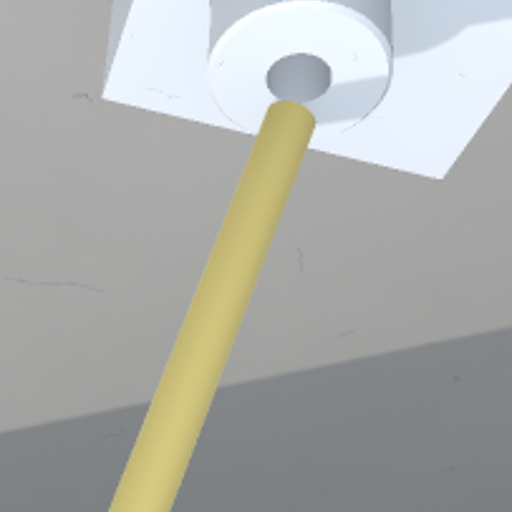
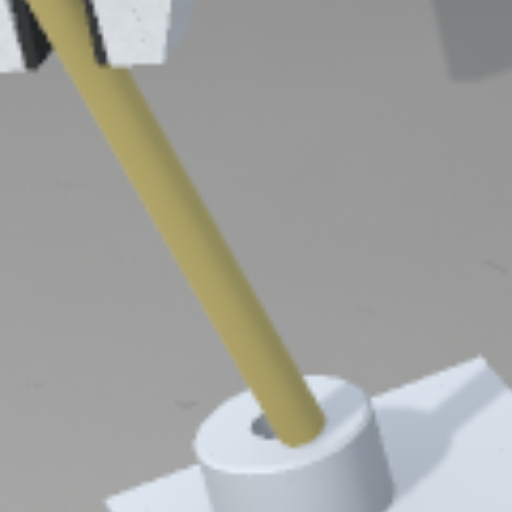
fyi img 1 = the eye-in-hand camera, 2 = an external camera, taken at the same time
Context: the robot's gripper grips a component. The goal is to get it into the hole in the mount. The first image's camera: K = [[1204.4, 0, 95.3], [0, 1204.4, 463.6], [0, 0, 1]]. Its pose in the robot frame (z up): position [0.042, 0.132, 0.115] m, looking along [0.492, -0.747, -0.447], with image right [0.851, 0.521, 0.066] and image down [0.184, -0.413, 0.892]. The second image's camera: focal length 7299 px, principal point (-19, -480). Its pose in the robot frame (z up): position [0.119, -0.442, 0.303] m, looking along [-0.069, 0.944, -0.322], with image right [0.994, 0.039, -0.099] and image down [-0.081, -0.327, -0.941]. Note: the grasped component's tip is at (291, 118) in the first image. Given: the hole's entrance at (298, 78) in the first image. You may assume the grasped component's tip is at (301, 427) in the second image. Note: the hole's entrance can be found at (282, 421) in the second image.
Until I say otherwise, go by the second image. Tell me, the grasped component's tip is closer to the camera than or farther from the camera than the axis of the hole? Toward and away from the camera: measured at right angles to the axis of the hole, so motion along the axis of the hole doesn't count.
Closer

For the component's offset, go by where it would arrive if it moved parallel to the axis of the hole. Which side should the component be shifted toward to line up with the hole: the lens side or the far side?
the far side

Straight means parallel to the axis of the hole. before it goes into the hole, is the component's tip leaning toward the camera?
no

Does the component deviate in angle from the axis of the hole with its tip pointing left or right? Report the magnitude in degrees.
11 deg right

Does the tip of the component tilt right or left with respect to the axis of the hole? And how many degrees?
11 deg right
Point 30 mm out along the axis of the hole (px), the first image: (295, 401)
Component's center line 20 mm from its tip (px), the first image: (211, 325)
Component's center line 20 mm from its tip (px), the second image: (204, 257)
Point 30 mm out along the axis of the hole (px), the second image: (192, 91)
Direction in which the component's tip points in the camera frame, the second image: [0.40, 0.73, 0.56]
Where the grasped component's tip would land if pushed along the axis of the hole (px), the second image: (303, 435)
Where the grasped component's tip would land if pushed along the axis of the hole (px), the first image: (291, 111)

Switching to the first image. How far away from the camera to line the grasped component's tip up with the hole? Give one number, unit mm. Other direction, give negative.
-3
